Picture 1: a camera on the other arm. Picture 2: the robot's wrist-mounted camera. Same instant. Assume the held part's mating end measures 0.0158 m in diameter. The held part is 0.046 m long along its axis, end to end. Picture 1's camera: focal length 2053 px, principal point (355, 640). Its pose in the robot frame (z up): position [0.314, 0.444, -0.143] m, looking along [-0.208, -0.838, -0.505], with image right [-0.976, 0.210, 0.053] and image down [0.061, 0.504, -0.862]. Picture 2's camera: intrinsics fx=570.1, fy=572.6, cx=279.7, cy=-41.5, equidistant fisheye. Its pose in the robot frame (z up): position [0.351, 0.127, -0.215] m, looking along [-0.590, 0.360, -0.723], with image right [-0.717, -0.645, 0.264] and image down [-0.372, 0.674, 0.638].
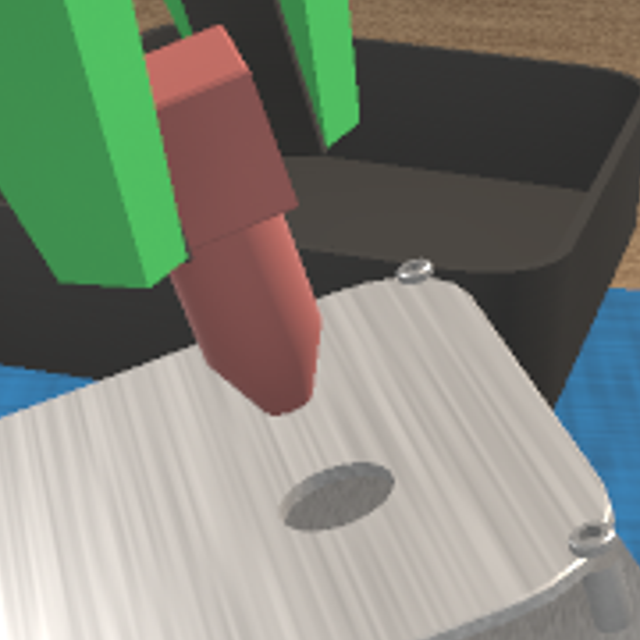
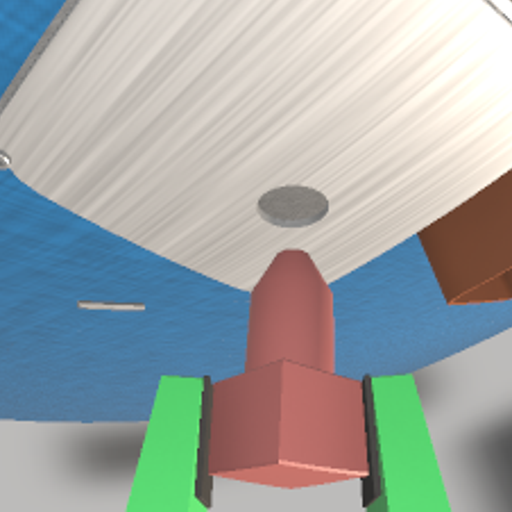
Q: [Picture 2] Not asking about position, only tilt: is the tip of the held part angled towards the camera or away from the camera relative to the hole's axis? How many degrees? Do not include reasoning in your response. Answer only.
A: 0 degrees
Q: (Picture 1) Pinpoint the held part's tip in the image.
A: (287, 400)
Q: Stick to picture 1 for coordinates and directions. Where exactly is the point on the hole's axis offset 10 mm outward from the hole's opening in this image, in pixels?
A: (313, 432)
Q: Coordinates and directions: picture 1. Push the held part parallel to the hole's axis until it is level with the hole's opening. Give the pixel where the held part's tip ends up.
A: (321, 495)
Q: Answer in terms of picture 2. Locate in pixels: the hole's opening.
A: (292, 207)
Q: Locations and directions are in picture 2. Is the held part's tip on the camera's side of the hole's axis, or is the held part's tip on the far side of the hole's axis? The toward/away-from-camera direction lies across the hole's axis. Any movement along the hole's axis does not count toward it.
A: Camera's side
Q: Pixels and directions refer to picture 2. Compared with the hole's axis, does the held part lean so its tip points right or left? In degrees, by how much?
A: Right, 2 degrees
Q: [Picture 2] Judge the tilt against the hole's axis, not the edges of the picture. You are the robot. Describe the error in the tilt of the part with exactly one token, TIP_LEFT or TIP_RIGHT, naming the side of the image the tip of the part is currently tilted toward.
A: TIP_RIGHT
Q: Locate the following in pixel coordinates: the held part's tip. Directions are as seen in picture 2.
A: (292, 257)
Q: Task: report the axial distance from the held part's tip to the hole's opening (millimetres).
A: 15 mm
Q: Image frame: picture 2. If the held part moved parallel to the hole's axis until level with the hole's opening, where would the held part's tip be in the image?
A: (291, 201)
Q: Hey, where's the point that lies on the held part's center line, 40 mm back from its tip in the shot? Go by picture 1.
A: (177, 120)
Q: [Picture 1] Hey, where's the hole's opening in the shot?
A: (336, 496)
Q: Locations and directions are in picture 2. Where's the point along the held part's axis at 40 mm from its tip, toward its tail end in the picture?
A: (287, 446)
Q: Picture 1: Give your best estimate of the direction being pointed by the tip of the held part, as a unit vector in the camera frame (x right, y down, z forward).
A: [0.31, 0.77, 0.56]
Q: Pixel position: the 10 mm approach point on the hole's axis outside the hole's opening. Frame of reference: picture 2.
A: (293, 244)
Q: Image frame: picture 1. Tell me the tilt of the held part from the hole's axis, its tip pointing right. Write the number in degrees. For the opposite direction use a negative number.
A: 2
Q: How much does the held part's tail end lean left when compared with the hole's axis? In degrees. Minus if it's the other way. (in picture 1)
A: 2
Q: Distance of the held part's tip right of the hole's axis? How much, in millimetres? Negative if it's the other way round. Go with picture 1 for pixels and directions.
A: -2
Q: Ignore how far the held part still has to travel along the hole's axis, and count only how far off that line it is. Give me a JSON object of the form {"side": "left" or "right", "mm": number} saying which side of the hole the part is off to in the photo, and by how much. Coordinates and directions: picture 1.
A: {"side": "left", "mm": 2}
